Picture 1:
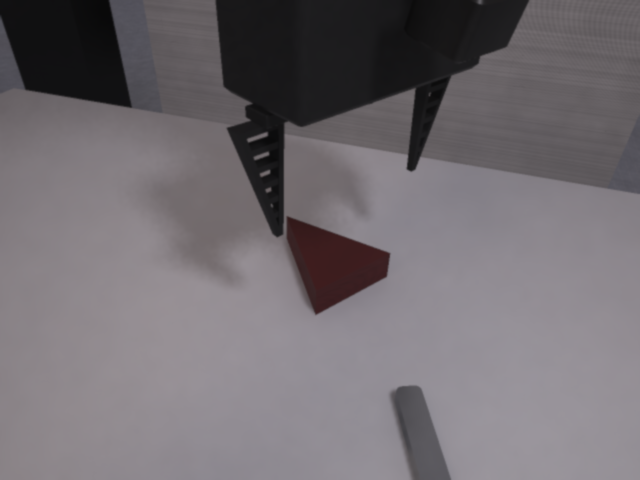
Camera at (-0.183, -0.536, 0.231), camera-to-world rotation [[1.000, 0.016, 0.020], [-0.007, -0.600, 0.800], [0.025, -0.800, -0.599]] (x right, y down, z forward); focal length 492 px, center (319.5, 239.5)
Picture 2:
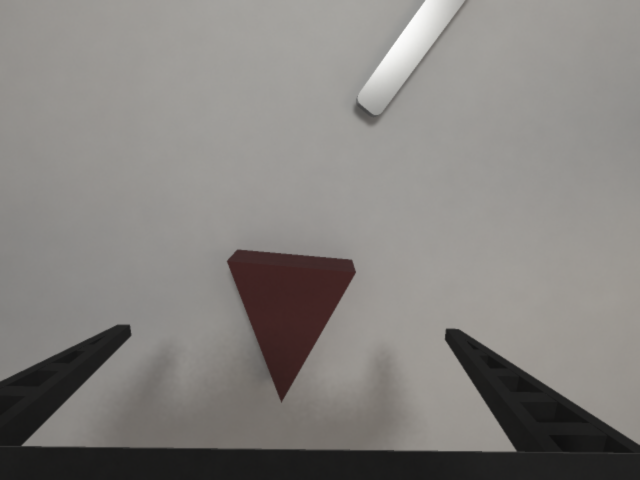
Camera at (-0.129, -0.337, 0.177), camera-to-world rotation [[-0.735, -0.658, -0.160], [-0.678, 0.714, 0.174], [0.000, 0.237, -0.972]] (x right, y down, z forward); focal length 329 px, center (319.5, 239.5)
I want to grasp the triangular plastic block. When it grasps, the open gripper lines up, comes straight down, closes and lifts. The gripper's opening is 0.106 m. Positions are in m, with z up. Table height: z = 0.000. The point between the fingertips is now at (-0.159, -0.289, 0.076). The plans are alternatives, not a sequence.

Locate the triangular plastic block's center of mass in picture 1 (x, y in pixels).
(329, 262)

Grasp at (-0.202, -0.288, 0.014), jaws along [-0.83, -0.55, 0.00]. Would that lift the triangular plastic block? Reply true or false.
false

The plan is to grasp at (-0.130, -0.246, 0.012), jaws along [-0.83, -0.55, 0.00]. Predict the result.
A finger hits the triangular plastic block on the way in.

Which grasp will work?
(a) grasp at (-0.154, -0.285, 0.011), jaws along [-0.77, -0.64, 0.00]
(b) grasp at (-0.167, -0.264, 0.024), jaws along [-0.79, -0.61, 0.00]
(a)

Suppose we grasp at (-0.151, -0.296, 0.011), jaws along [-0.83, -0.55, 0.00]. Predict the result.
The fingers miss it, and close on air.
